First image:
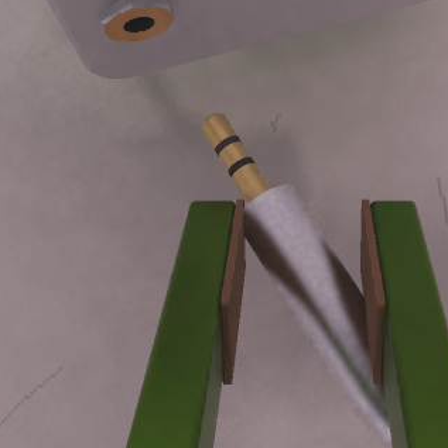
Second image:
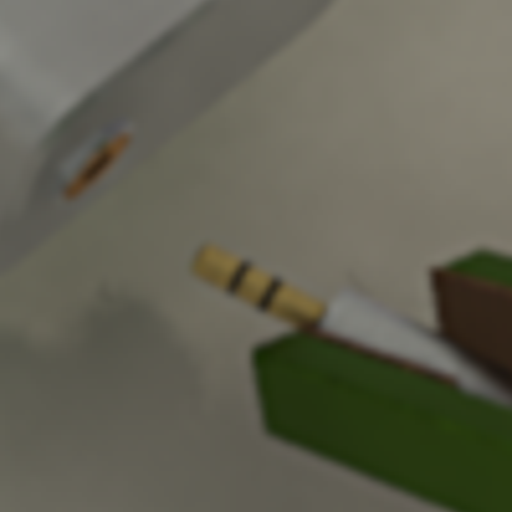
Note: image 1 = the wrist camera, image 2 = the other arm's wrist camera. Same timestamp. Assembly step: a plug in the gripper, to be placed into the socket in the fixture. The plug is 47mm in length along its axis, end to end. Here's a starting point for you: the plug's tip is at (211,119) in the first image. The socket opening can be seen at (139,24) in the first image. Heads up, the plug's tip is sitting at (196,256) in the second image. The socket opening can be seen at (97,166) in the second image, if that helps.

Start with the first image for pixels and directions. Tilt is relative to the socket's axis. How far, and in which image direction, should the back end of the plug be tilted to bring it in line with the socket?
15° to the left
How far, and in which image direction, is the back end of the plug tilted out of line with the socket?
15° to the right
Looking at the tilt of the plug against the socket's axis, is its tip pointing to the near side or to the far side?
far side
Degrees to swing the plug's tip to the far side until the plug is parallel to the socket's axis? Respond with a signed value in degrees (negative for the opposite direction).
-6
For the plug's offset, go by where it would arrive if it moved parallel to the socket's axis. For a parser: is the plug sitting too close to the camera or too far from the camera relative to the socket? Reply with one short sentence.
It is too far from the camera.
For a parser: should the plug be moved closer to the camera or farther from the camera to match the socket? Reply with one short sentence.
It should be moved closer to the camera.
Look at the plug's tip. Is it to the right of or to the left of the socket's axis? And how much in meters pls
0.0060 m right
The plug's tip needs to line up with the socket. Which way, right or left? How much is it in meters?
0.0060 m left
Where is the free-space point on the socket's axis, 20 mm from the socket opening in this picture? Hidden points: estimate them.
(174,170)
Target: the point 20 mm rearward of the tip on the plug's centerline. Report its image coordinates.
(289,244)
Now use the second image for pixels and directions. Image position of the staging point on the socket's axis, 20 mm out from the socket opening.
(243,310)
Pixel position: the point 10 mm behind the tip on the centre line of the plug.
(286,303)
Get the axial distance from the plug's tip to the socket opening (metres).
0.0116
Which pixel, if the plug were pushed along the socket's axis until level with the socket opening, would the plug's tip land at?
(115,177)
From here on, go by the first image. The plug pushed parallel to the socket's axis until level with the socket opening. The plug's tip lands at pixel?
(191,42)
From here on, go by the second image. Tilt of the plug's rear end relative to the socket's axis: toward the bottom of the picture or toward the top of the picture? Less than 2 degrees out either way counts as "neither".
up
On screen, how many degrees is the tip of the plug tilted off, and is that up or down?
16°, down
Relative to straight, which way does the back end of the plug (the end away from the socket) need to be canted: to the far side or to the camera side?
Camera side
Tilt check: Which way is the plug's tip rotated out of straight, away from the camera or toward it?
The tip is rotated 4° toward the camera.
